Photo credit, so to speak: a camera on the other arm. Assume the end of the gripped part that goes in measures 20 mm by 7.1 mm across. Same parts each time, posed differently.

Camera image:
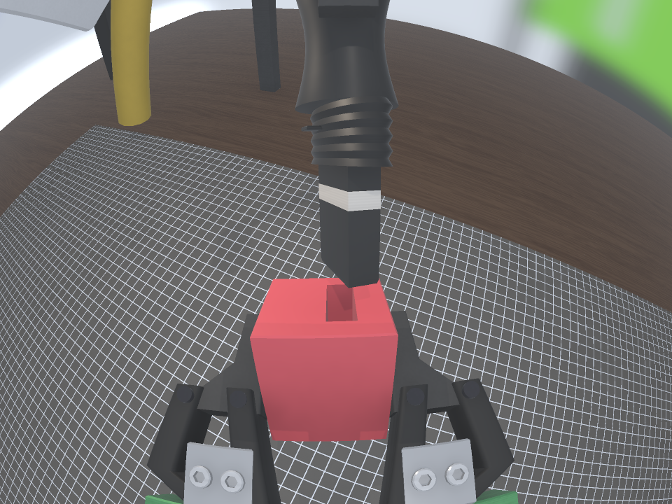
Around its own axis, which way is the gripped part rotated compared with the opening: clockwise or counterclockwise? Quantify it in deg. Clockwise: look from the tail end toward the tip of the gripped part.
Counterclockwise, 19°
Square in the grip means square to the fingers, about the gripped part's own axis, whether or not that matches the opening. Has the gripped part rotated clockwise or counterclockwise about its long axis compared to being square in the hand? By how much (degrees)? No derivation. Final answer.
Counterclockwise, 19°
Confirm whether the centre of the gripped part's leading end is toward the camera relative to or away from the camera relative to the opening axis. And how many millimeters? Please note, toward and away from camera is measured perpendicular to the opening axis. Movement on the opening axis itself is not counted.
Toward, 3.2 mm
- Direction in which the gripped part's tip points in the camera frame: [0.02, 0.95, 0.30]

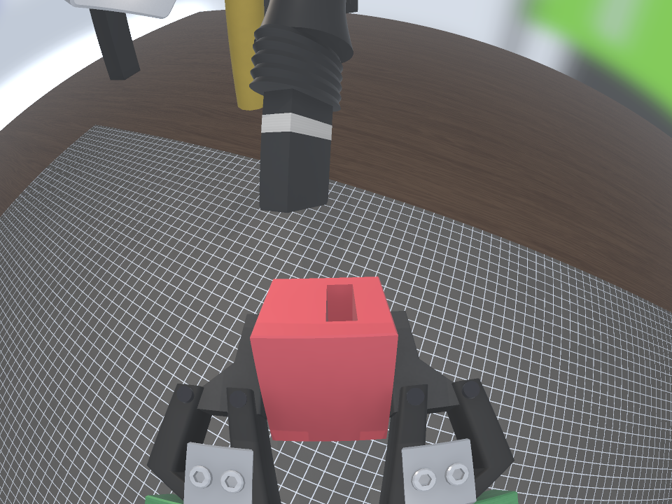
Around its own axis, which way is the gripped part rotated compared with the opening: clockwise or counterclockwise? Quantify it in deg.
Clockwise, 24°
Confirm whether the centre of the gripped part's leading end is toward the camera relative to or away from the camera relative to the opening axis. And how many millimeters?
Toward, 0.4 mm
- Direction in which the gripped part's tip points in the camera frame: [-0.05, 0.96, 0.26]

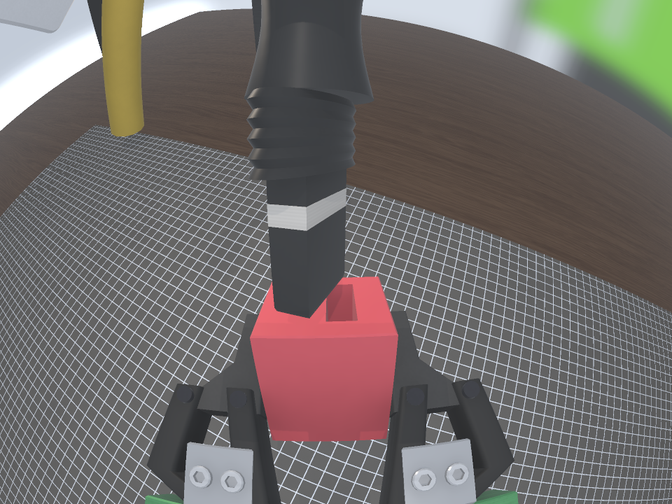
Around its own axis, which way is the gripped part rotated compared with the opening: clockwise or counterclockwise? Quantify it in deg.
Clockwise, 21°
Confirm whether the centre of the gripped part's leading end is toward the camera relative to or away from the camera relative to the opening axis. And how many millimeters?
Toward, 14.9 mm
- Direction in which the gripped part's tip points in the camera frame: [-0.01, 0.94, 0.35]

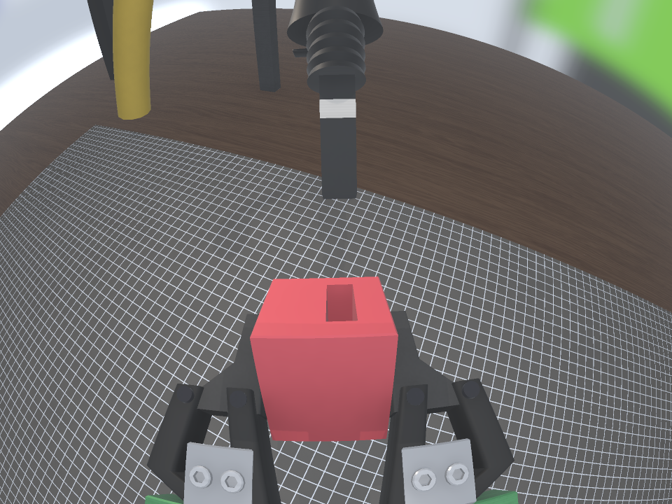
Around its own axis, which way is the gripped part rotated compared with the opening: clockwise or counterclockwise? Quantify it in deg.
0°
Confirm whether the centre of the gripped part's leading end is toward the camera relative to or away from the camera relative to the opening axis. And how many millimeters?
0.0 mm
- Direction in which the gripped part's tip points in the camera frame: [0.02, 0.94, 0.33]

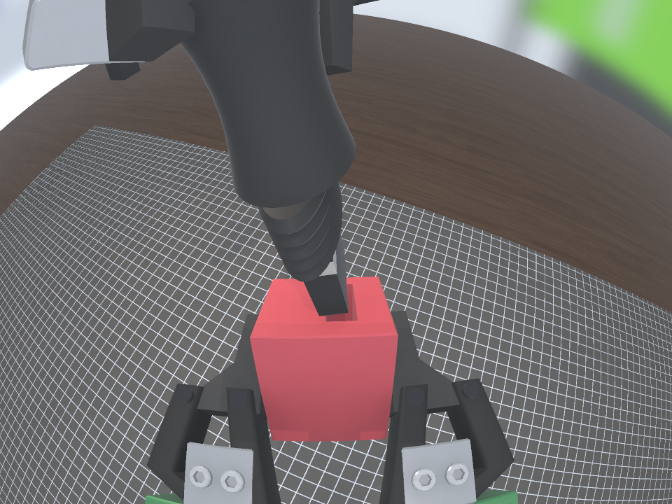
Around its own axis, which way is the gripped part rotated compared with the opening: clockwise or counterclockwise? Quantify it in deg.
Clockwise, 2°
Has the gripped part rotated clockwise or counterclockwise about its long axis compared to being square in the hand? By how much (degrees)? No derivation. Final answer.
Counterclockwise, 33°
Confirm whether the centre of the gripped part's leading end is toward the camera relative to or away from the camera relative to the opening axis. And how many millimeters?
Away, 0.1 mm
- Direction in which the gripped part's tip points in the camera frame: [0.18, 0.64, 0.75]

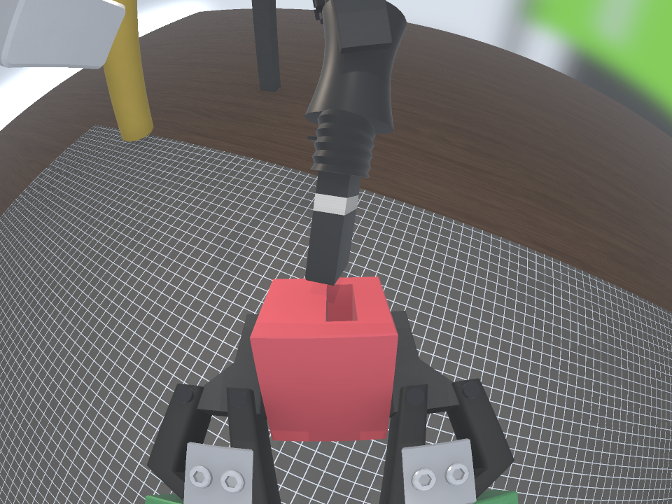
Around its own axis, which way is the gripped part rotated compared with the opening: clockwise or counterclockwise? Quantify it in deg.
Clockwise, 13°
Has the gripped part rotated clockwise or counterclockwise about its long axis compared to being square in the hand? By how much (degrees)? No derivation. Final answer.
Clockwise, 14°
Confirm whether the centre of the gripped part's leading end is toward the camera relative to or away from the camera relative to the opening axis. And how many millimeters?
Away, 2.4 mm
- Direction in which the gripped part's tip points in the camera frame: [-0.14, 0.96, 0.24]

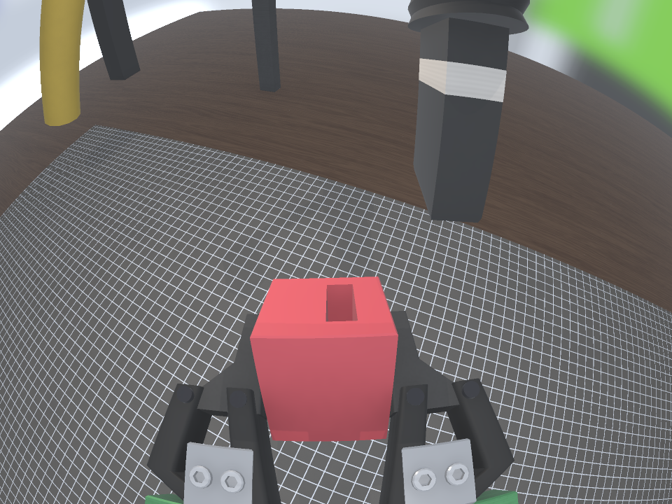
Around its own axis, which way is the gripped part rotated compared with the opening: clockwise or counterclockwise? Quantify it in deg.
Clockwise, 7°
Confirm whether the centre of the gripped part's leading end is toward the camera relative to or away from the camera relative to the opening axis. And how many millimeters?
Toward, 23.2 mm
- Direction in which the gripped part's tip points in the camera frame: [0.02, 0.81, 0.58]
